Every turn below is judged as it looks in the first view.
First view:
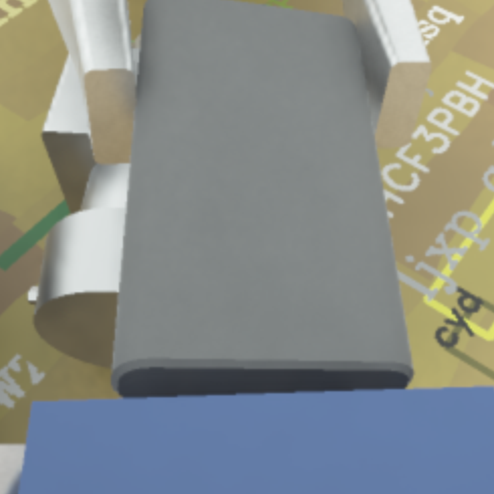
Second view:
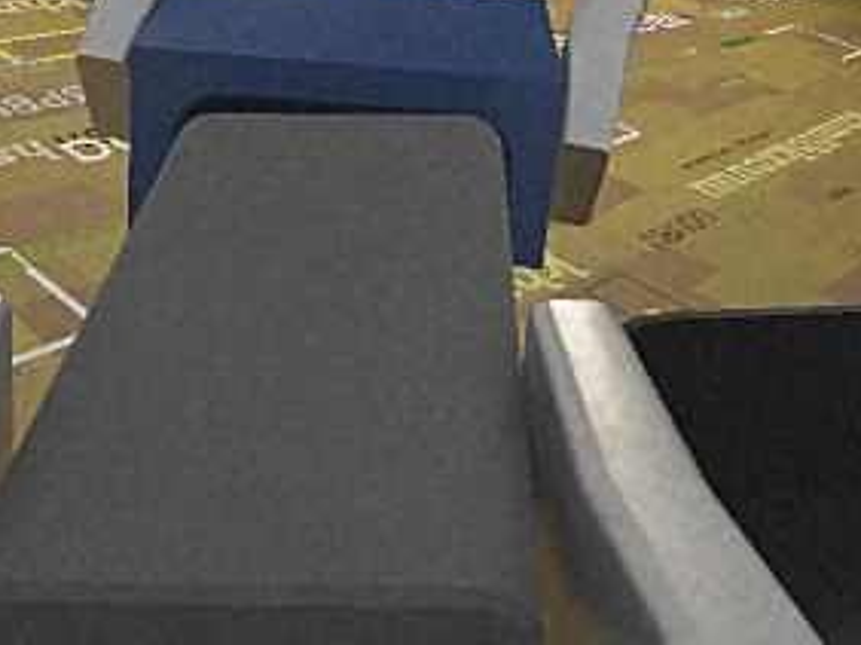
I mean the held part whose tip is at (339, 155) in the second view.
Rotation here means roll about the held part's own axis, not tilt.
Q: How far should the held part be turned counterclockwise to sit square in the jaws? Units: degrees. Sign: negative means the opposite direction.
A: 5
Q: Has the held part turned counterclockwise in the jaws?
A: No
